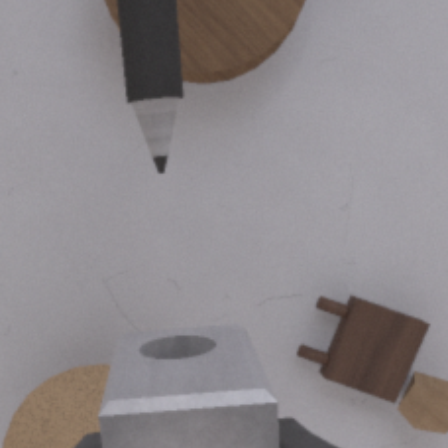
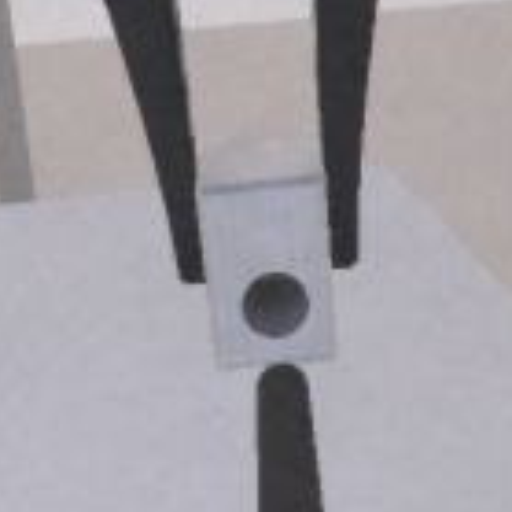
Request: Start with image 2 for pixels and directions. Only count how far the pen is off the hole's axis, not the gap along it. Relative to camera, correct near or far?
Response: Near

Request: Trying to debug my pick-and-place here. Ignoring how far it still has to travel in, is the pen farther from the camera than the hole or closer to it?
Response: Farther
